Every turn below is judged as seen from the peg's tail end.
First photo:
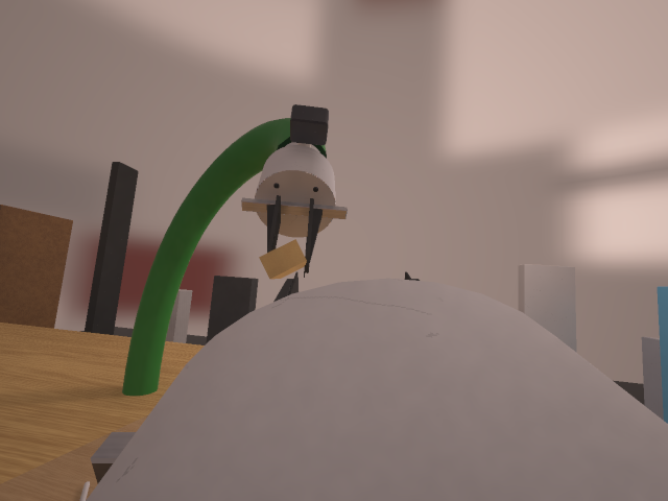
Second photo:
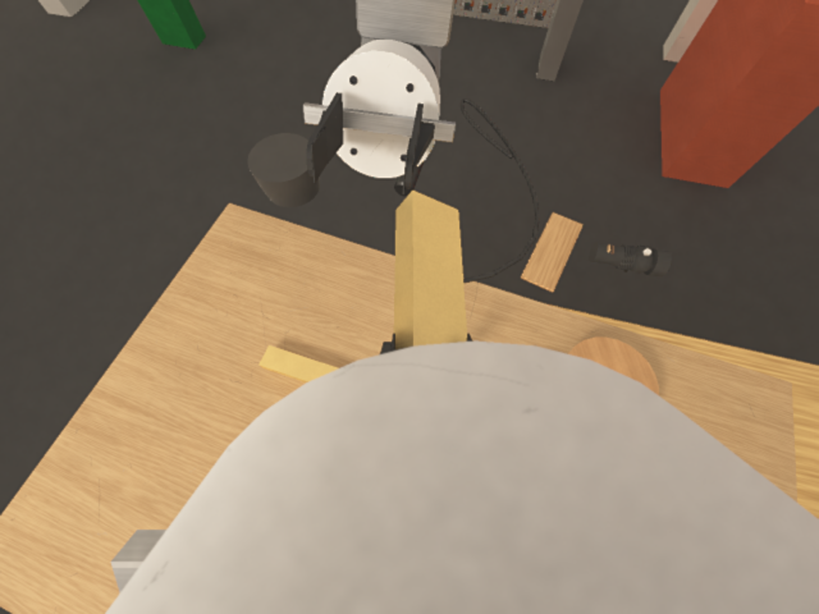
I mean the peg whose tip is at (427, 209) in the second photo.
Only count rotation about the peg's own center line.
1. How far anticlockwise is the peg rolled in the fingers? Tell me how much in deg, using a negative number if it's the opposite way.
-31
